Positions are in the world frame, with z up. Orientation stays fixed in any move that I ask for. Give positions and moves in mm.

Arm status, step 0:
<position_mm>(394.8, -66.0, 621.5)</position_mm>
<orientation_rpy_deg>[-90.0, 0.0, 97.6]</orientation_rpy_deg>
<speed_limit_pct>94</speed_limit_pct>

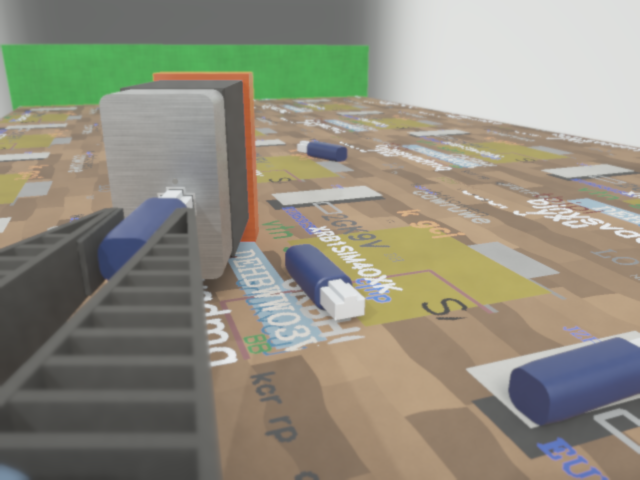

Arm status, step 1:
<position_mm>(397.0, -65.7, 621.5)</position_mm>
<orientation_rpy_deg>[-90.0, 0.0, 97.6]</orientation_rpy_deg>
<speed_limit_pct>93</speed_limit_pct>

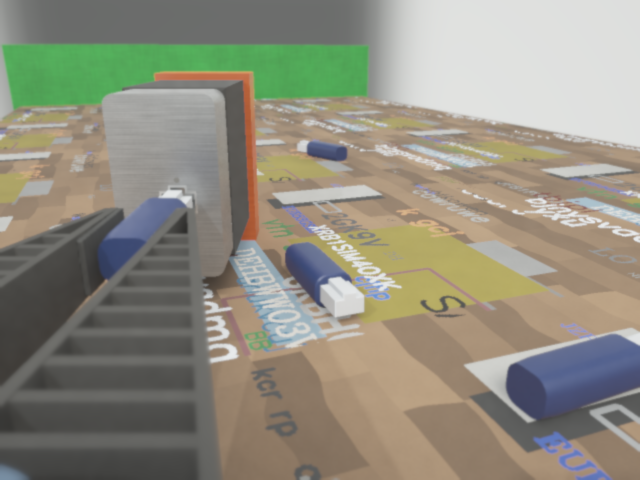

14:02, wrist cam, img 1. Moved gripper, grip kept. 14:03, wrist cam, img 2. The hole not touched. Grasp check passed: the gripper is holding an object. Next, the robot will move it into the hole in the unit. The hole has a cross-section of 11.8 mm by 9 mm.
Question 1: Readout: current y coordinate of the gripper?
-65.7

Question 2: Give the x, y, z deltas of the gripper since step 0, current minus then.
(2.2, 0.3, 0.0)
